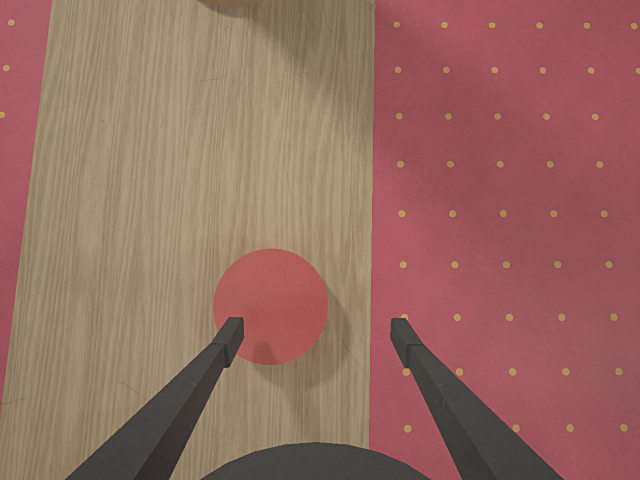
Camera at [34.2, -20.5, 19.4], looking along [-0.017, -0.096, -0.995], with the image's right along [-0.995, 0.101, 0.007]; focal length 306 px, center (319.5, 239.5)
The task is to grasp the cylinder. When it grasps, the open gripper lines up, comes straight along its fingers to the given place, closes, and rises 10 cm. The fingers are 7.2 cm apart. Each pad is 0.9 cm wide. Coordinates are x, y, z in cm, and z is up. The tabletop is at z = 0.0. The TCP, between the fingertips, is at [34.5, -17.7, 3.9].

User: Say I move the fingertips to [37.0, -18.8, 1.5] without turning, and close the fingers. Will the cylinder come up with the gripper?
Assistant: Yes.

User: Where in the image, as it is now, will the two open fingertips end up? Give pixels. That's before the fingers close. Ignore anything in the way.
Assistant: [209, 304] and [335, 305]

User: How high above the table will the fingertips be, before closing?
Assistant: 1.5 cm

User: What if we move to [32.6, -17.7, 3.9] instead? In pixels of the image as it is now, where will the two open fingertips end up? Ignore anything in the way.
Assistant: [282, 323] and [428, 324]

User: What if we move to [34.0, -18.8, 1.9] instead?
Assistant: [259, 300] and [387, 301]

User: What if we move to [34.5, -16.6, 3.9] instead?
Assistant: [245, 349] and [392, 350]

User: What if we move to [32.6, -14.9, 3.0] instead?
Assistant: [289, 376] and [429, 376]
